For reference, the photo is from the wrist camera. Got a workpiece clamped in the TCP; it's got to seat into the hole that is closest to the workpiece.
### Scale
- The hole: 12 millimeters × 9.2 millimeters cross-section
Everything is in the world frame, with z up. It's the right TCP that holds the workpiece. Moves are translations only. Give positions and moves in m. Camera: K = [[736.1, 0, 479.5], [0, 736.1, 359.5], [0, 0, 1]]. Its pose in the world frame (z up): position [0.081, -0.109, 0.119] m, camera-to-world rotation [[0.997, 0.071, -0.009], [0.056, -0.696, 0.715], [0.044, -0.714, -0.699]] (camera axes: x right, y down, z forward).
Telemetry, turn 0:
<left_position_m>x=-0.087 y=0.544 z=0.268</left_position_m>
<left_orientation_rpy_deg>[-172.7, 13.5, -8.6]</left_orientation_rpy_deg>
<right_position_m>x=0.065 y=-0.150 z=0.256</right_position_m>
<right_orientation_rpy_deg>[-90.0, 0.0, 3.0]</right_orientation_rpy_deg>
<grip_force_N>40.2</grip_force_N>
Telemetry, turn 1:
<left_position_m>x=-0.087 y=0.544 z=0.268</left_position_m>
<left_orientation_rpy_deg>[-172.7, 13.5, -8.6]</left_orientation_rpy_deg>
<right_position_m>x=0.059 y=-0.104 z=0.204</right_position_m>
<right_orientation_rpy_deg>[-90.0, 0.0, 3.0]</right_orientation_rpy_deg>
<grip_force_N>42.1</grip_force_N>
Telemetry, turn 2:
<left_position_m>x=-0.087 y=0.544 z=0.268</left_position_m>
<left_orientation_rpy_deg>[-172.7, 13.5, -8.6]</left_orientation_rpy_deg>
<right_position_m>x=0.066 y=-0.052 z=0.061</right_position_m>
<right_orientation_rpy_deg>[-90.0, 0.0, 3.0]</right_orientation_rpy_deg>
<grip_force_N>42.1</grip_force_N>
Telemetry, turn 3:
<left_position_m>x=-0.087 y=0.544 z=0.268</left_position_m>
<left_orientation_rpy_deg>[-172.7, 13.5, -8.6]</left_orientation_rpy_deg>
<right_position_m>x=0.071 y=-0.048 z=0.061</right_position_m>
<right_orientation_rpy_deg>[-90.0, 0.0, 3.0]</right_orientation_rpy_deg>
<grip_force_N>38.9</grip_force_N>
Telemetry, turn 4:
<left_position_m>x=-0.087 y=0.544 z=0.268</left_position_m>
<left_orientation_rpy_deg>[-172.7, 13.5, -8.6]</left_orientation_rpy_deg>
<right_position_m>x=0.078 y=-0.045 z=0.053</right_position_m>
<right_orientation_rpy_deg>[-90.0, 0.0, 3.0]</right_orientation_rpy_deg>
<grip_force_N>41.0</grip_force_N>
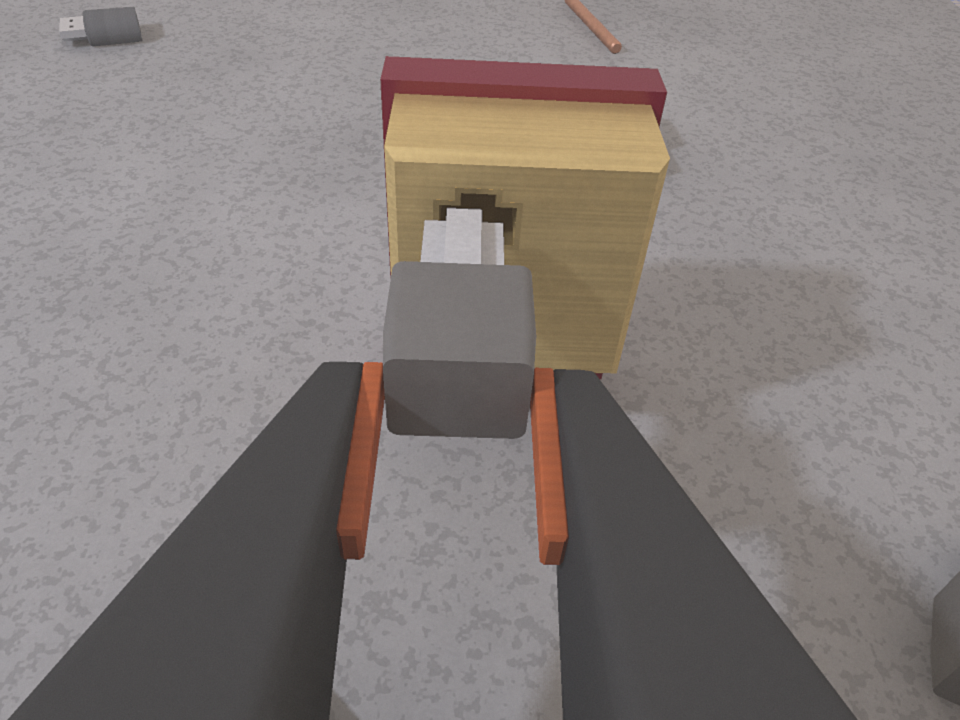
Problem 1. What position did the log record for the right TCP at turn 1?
x=0.059 y=-0.104 z=0.204
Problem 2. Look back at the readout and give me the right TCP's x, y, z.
x=0.078 y=-0.045 z=0.053
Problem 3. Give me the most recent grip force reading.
41.0 N
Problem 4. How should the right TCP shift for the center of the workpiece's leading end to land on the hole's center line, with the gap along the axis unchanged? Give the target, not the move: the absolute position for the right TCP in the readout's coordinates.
x=0.080 y=-0.045 z=0.053
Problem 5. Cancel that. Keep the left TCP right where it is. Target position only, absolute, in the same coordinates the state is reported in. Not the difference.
x=-0.087 y=0.544 z=0.268
